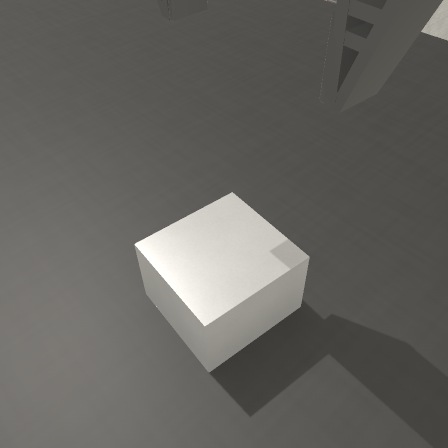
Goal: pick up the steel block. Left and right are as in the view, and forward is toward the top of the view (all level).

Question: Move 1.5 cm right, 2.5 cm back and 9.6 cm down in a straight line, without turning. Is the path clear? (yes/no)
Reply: no
